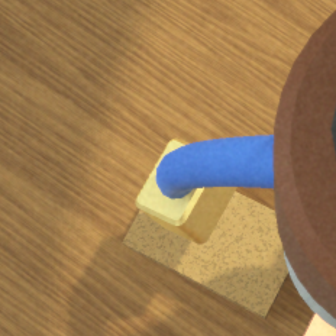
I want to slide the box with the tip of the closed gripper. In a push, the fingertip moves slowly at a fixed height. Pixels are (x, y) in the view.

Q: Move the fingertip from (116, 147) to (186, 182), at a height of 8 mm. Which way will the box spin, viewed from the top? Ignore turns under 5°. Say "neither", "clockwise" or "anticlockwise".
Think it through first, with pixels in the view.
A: In the view, it goes mostly right.
The center of mass is at (218, 240).
The push's line passes above the center of mass.
Pushing right, above the center of mass, turns it clockwise.
Answer: clockwise
